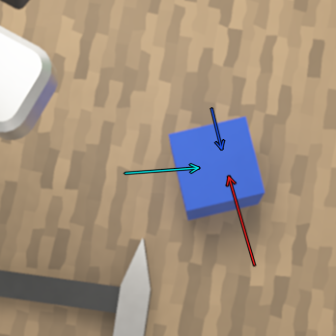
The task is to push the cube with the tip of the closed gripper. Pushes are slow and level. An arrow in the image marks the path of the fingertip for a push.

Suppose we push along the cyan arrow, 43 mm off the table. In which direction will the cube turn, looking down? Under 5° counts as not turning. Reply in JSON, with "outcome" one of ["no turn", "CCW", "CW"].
{"outcome": "no turn"}
